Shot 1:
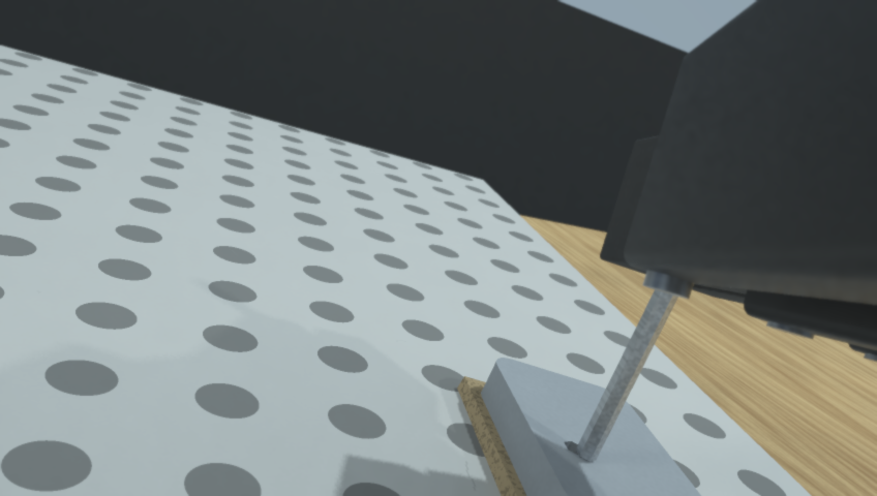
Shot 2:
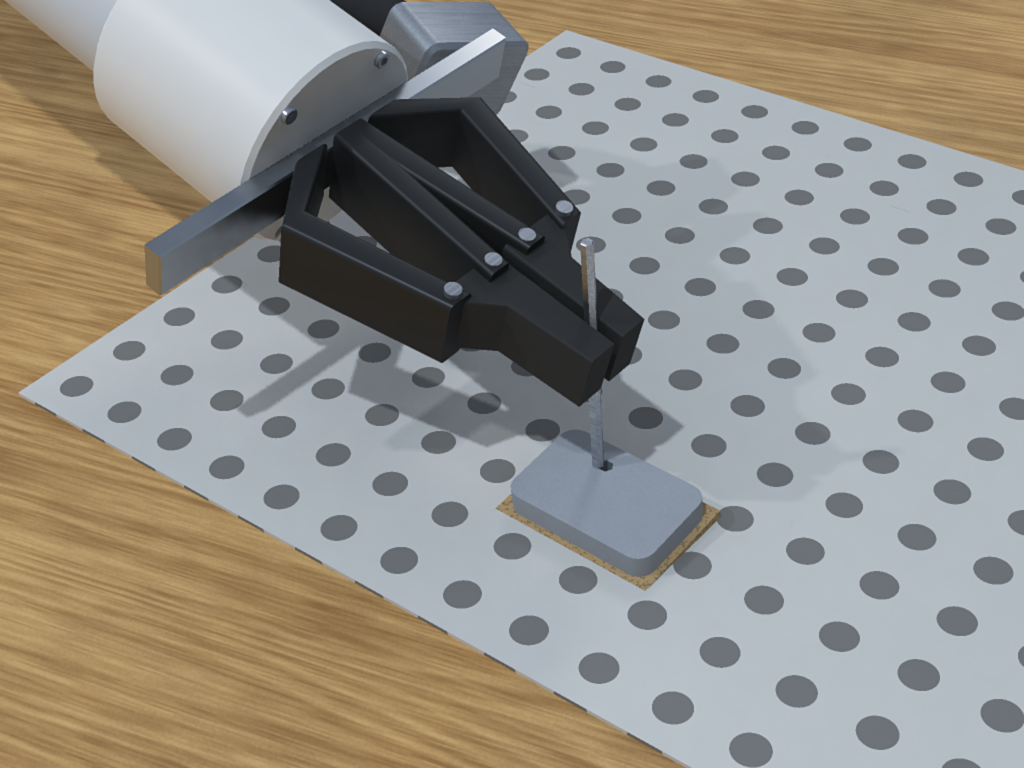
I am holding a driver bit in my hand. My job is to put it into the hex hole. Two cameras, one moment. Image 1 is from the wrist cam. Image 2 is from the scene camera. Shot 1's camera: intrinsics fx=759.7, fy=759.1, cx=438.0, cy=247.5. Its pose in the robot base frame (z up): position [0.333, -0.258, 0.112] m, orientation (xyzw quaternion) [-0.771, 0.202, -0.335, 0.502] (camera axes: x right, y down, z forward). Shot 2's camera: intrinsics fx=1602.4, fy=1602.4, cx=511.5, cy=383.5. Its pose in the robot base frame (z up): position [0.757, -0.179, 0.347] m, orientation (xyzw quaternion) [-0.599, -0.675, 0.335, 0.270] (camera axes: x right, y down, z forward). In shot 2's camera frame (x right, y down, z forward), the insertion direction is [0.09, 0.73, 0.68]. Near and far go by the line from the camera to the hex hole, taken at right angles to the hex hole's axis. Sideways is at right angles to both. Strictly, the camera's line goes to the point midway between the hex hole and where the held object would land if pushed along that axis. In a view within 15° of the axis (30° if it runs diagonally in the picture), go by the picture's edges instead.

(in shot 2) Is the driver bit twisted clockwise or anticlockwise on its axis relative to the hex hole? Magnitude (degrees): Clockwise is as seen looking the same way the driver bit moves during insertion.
1 degree clockwise
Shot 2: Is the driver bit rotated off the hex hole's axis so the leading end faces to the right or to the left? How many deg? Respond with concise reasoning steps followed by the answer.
Leading end at (598,464)
50 mm back along its center line: (590,319)
If it were straight, that would be at (587,324)
The difference has a component of 3.5 px to the right
At about 4.02 px/mm, that's 3.5 / 4.02 = 0.9 mm
Its back end leans asin(0.9 / 50) = 1° that way, so its leading end points to the left
Answer: 1 degree left
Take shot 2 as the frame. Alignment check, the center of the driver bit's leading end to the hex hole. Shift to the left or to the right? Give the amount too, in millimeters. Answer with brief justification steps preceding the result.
Leading end at (598,464), hex hole at (605,466)
Gap along the axis ≈ 0.2 mm
Pushed straight in, it lands at (598,465)
Its miss has a component of 7.4 px to the left
Scale that way ≈ 3.71 px/mm
Offset = 7.4 / 3.71 = 2.0 mm
Answer: 2.0 mm right
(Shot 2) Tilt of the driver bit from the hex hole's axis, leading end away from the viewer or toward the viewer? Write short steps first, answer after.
Leading end at (598,464)
50 mm back along its center line: (590,319)
If it were straight, that would be at (587,324)
The difference has a component of 4.2 px away from the viewer
At about 2.61 px/mm, that's 4.2 / 2.61 = 1.6 mm
Its back end leans asin(1.6 / 50) = 2° that way, so its leading end points toward the viewer
Answer: Toward
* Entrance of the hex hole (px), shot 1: (575,448)
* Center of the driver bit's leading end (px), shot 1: (585,455)
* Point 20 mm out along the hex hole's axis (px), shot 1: (632,341)
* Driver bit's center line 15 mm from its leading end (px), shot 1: (625,374)
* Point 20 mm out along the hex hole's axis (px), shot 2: (602,412)
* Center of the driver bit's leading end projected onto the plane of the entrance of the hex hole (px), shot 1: (584,457)
